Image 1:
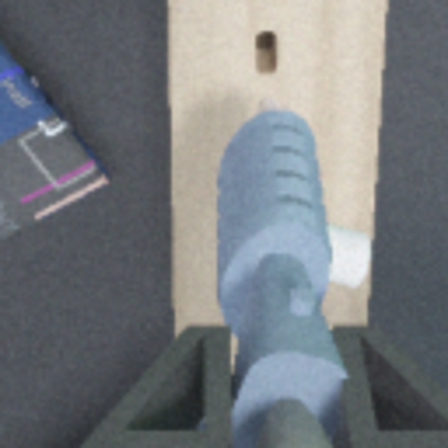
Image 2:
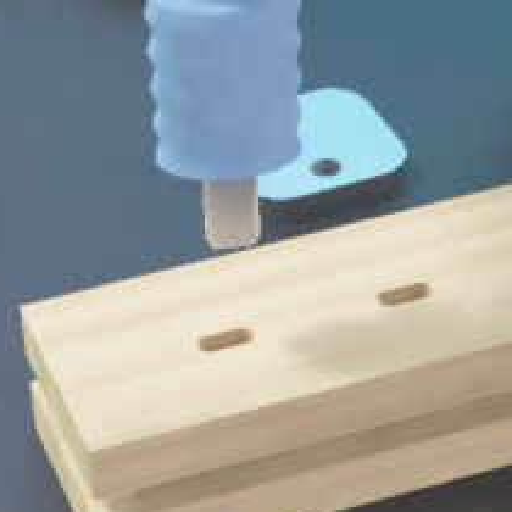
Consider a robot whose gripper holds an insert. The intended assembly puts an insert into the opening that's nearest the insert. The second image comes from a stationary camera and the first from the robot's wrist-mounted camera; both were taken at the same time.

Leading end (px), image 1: [263, 114]
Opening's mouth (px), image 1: [266, 53]
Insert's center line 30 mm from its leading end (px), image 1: [277, 325]
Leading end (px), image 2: [232, 242]
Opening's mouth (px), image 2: [225, 340]
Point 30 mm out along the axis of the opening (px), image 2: [214, 65]
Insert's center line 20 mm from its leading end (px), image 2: [224, 50]
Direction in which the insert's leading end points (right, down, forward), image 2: [0.08, 0.67, 0.74]
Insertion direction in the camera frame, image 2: [0.08, 0.68, 0.73]
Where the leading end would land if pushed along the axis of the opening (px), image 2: [236, 342]
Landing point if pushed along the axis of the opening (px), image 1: [258, 59]

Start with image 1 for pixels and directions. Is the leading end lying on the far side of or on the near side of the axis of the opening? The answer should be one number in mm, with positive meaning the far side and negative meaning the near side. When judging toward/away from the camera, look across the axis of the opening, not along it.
0.8

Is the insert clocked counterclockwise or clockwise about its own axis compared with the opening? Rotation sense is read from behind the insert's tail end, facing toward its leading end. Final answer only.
Clockwise

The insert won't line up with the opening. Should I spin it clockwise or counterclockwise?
Spin it 16° counterclockwise.

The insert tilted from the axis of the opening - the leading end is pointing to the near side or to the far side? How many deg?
Far side, 1°

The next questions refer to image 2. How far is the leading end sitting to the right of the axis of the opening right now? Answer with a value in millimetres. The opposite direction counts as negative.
1.1
